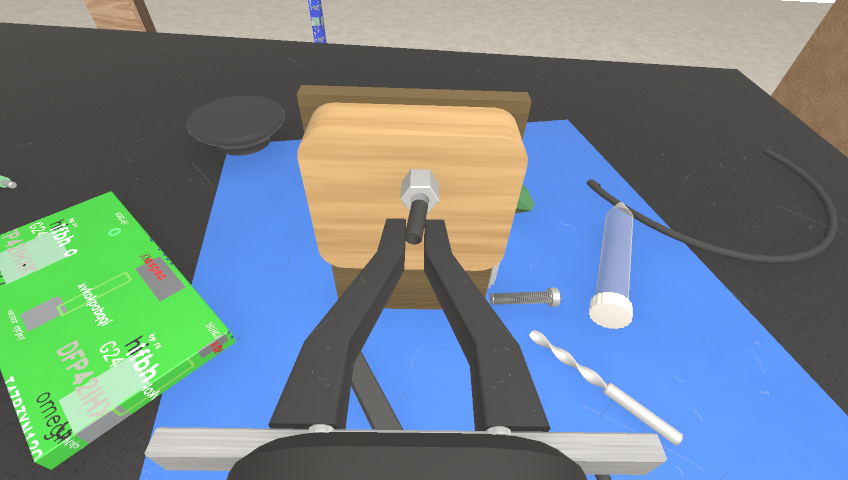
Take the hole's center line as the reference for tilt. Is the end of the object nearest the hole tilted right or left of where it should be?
right
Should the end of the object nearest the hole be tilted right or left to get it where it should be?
left
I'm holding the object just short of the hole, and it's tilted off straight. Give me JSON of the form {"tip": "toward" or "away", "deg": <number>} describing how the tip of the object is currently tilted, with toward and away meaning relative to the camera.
{"tip": "toward", "deg": 5}
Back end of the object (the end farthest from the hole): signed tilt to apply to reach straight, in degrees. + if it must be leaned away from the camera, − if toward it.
-5°
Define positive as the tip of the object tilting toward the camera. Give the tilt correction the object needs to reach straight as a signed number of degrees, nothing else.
-5
